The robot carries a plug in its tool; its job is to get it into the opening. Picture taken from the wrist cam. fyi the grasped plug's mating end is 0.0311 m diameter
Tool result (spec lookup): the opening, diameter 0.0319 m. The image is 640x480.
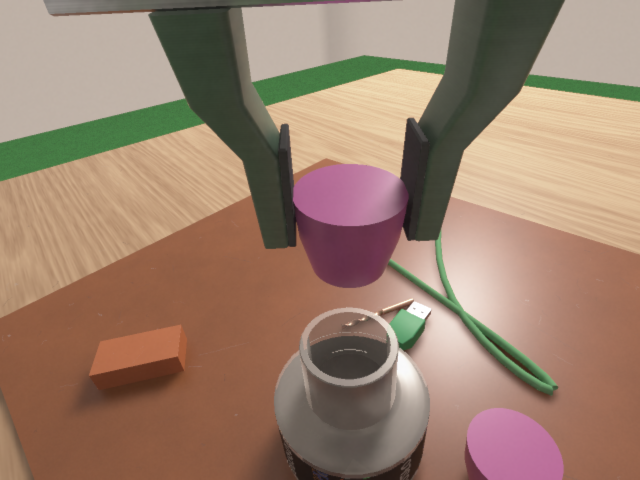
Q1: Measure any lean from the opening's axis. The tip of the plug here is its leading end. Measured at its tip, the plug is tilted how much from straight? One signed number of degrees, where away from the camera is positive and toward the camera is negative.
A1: +4°

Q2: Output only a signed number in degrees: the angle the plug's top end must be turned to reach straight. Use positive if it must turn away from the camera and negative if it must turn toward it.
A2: 4

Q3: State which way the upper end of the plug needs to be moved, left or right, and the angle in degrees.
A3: Left, 2 degrees

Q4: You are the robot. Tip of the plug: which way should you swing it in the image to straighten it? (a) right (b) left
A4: a

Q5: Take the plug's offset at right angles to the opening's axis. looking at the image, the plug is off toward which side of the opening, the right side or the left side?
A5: the right side

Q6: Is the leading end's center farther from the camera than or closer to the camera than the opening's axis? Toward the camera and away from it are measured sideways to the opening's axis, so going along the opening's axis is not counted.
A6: farther

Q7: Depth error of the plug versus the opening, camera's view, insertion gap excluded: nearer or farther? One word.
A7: farther

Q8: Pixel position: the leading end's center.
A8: [348, 261]

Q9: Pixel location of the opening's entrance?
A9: [348, 342]

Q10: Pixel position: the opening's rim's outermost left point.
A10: [306, 343]

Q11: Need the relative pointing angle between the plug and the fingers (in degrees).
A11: 0°

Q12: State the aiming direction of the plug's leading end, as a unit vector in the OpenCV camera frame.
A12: [0.03, 0.78, 0.63]

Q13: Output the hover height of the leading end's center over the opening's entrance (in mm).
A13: 37.6 mm

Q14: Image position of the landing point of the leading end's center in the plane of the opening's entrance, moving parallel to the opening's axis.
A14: [351, 337]

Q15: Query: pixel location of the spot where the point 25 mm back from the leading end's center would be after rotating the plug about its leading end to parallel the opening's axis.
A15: [346, 193]

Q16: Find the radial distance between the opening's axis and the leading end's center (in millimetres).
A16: 2.9 mm
